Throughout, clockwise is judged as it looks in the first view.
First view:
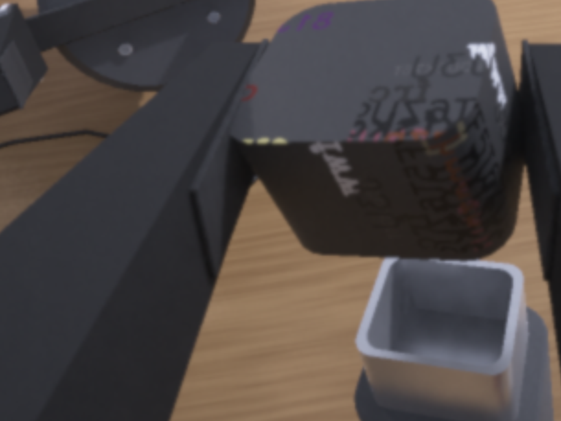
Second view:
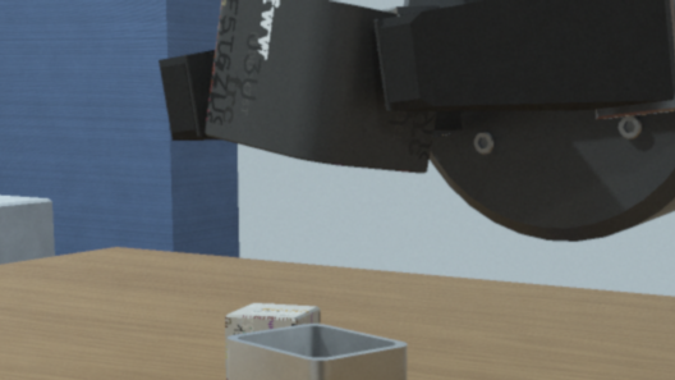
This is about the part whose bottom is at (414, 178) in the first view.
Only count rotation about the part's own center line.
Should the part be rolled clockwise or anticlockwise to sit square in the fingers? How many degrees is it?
12° anticlockwise
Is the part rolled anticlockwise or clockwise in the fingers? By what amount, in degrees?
12° clockwise
